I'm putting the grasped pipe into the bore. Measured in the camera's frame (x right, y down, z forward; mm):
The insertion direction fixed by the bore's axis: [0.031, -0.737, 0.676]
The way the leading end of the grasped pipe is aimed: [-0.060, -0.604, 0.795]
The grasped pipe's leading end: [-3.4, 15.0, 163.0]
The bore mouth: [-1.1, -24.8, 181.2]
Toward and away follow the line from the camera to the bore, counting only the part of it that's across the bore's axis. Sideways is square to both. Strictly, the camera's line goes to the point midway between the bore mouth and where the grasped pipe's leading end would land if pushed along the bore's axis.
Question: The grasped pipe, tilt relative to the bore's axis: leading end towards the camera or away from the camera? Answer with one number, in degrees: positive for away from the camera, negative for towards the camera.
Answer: 10.5

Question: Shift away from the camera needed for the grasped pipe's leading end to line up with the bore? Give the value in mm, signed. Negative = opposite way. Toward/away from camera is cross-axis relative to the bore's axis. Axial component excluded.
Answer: -13.6

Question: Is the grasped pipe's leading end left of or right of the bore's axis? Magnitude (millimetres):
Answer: 0.3 mm left

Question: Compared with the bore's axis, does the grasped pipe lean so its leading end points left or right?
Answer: left
